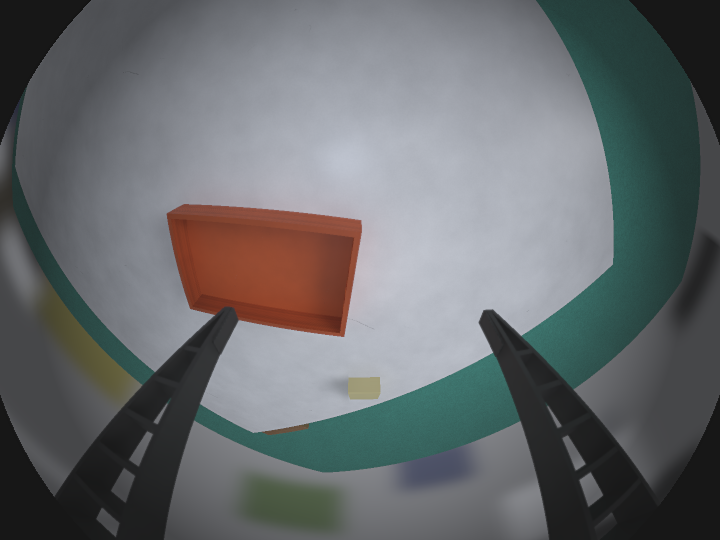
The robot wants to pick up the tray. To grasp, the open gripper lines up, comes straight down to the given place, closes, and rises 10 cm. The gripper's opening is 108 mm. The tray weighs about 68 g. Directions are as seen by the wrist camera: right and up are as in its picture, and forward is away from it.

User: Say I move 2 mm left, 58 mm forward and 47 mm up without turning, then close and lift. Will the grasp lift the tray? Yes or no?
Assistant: Yes
